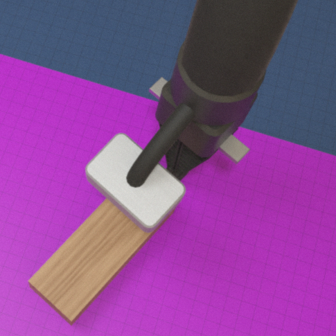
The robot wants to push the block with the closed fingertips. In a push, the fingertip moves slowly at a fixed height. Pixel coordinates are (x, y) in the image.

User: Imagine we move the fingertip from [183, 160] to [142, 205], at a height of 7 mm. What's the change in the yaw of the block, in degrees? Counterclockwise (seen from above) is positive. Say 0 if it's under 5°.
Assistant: 0
